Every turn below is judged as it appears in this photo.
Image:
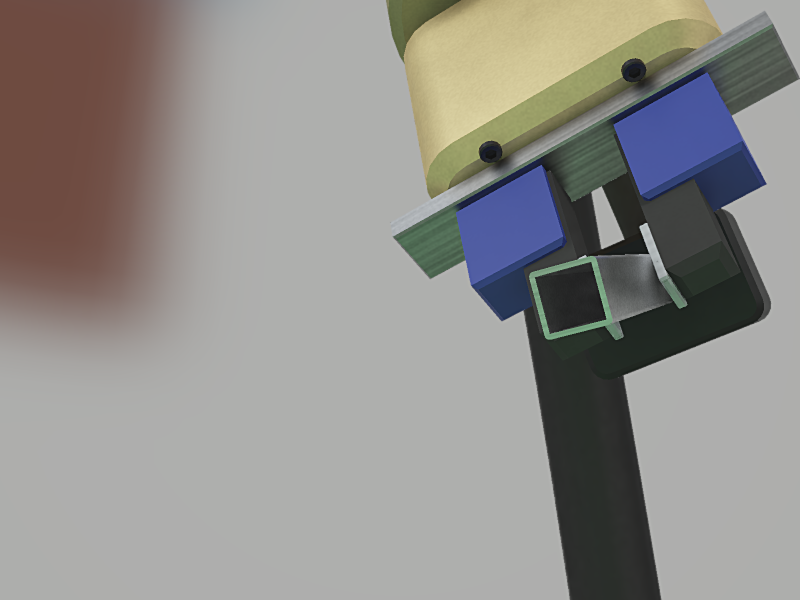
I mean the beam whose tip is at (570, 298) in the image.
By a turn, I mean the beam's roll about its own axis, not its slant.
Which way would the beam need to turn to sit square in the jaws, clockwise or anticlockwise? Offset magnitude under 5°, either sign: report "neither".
anticlockwise
